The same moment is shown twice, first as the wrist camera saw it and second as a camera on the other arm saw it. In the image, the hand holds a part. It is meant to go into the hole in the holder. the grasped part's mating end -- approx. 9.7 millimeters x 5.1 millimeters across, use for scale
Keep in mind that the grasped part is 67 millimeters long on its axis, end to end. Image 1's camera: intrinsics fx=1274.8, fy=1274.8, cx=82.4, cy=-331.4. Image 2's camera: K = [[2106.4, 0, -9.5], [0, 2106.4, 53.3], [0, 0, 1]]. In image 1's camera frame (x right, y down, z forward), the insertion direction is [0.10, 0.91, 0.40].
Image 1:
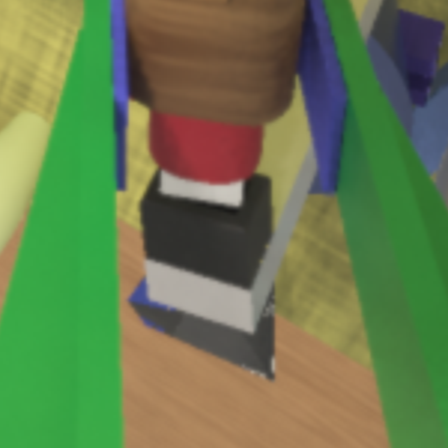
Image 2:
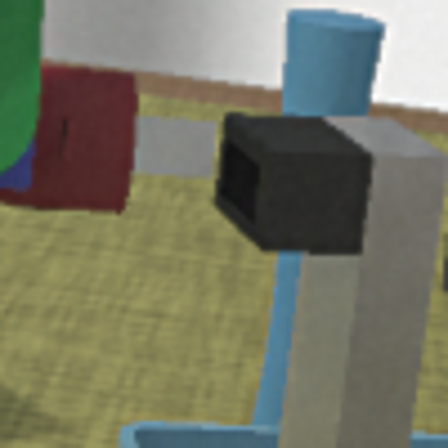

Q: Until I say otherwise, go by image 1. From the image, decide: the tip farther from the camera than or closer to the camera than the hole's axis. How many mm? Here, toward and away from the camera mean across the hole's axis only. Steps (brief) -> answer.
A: Image 1: tip at x=202, y=183, hole at x=204, y=187
Image 2: tip at x=204, y=149, hole at x=239, y=180
Let g be the gap along the axis, d the offset away from image 1's camera, and s the offset to the right in image 1
s ≈ -0.2 mm
In image 1 it looks 0.4 mm out along the axis: 0.7 g + 0.72 d = 0.4
In image 2 it looks 3.4 mm out along the axis: 0.94 g - 0.05 d + 0.33 s = 3.4
Solving: g = 3.5 mm, d = -2.9 mm
=> Closer, 2.9 mm
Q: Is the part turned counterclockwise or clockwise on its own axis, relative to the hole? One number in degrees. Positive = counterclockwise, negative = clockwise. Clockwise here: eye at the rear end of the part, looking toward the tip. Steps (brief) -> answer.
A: Across its tip, its midline runs from x=165, y=177 to x=240, y=189
Matched to the hole, that would run from x=167, y=170 to x=238, y=196
So it's rolled about 14° counterclockwise
=> 14
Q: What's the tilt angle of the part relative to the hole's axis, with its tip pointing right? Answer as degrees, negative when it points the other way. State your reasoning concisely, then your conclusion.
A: Tip at x=202, y=183
20 mm back along its center line: x=210, y=61
If it were straight, that would be at x=191, y=53
The difference has a component of 18.4 px right
At about 8.68 px/mm, that's 18.4 / 8.68 = 2.1 mm
Its rear end leans asin(2.1 / 20) = 6° that way, so its tip points left
=> -6
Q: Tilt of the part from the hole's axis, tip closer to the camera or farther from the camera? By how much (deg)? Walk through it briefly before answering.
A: Tip at x=202, y=183
20 mm back along its center line: x=210, y=61
If it were straight, that would be at x=191, y=53
The difference has a component of 7.5 px closer to the camera
At about 5.93 px/mm, that's 7.5 / 5.93 = 1.3 mm
Its rear end leans asin(1.3 / 20) = 4° that way, so its tip points farther from the camera
=> Farther, 4 degrees
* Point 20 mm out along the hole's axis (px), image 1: x=194, y=61
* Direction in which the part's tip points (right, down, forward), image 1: [0.00, 0.89, 0.46]
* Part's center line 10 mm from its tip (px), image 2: x=98, y=140
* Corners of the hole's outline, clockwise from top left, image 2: x=226, y=137, x=260, y=166, x=253, y=225, x=219, y=193
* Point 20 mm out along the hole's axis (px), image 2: x=31, y=173
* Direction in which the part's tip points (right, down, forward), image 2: [0.99, 0.09, 0.10]
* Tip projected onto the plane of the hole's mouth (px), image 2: x=239, y=150
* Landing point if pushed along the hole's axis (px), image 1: x=204, y=204
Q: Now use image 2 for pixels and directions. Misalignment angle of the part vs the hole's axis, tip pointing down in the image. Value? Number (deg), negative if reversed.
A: 3
